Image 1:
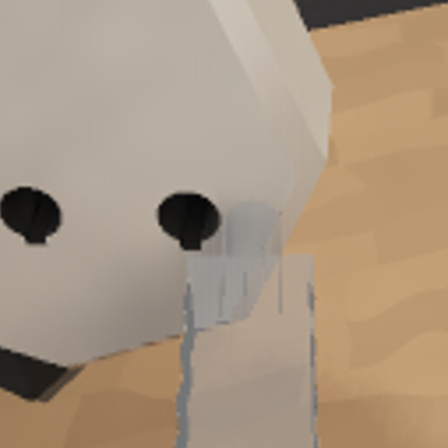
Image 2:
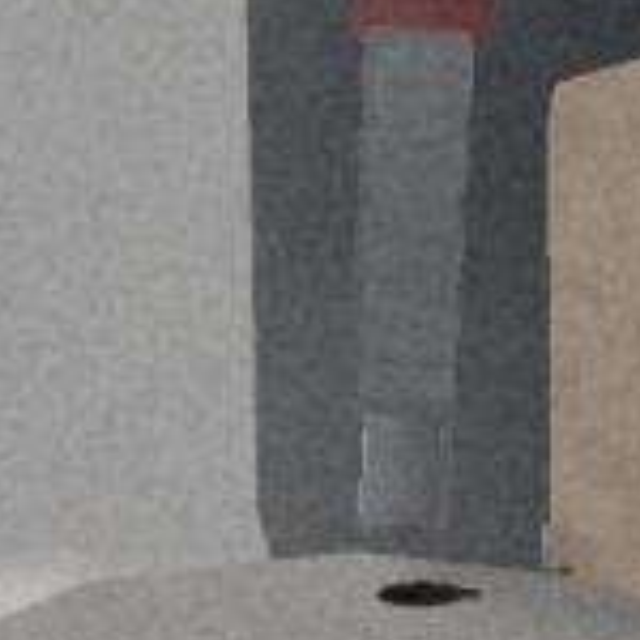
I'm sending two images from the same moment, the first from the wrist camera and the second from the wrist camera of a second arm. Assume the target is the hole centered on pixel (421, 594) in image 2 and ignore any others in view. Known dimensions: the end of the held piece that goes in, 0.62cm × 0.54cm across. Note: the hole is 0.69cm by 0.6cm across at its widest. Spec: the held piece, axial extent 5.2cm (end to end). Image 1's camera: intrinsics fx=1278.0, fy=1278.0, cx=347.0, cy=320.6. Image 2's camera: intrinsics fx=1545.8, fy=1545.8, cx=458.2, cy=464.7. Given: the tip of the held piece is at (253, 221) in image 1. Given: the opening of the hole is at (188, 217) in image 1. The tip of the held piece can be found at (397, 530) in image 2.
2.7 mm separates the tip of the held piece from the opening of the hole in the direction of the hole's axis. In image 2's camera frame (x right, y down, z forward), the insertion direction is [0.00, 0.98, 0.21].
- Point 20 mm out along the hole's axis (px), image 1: (158, 363)
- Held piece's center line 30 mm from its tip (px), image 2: (419, 89)
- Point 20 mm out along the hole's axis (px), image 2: (419, 290)
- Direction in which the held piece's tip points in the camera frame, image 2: [-0.05, 0.99, 0.14]
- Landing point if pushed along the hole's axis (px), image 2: (398, 567)
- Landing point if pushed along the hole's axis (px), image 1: (255, 204)

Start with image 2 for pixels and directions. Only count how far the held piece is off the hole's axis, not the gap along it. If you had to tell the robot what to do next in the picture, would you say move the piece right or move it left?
I'd say move it right.

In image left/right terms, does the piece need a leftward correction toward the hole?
No

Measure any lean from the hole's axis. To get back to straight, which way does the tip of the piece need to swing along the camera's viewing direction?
Away from the camera

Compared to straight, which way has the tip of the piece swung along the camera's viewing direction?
Toward the camera

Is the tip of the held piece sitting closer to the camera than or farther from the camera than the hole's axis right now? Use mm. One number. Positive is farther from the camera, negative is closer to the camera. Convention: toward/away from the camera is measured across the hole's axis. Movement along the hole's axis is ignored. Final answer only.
6

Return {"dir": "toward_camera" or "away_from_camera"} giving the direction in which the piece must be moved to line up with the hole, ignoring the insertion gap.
{"dir": "toward_camera"}

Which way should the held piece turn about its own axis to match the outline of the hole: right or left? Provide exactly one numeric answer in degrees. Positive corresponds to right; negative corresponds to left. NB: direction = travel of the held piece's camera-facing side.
0

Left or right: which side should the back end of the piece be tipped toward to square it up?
Left

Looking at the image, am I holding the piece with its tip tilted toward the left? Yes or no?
Yes
